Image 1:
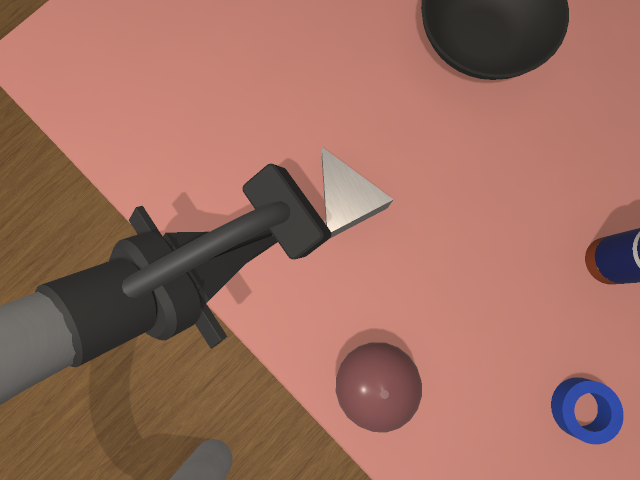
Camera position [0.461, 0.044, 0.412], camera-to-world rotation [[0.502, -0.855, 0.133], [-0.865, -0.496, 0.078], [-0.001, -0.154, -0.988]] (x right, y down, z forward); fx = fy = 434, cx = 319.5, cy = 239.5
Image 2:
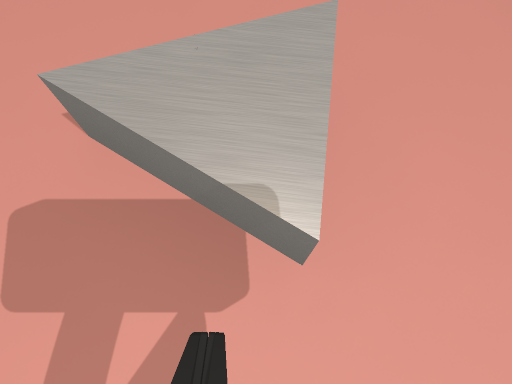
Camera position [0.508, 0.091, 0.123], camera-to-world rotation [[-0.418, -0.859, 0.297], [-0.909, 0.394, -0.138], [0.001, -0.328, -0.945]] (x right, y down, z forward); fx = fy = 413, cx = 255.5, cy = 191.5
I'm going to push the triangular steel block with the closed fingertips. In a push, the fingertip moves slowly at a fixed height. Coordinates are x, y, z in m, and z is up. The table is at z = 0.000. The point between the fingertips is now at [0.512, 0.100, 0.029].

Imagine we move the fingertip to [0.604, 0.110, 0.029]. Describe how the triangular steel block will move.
It slides, and turns clockwise by about 15° (seen from above).

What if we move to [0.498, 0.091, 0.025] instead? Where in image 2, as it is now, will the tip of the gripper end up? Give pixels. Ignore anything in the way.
[275, 383]

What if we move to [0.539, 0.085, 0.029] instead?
[224, 202]

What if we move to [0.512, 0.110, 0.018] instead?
[174, 356]

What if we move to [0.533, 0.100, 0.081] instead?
[86, 158]

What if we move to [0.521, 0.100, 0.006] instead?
[204, 304]
